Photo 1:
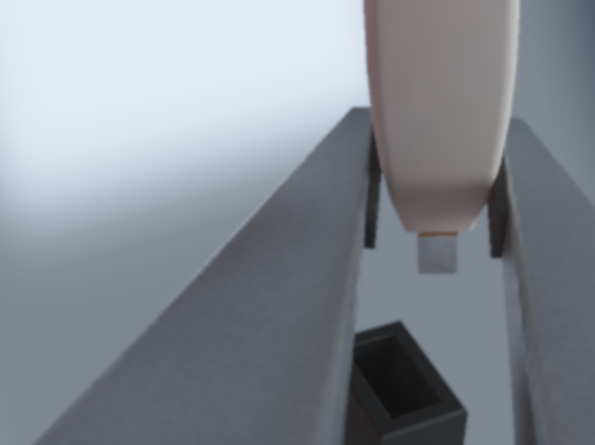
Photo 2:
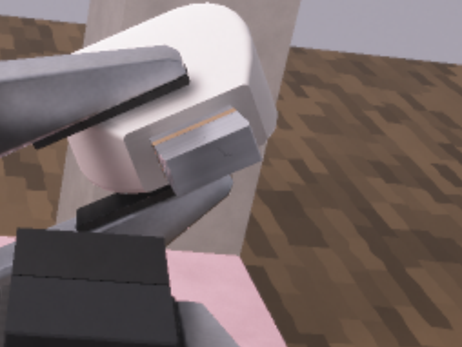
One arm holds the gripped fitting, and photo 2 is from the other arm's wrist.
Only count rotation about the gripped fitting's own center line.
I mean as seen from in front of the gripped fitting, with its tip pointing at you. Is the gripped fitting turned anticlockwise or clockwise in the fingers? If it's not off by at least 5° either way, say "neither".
neither

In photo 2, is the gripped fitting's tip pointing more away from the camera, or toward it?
Toward

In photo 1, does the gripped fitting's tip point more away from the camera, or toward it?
Away

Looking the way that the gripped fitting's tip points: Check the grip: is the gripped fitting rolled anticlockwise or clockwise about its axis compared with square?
Anticlockwise

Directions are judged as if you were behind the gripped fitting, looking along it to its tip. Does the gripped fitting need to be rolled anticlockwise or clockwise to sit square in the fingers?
Clockwise
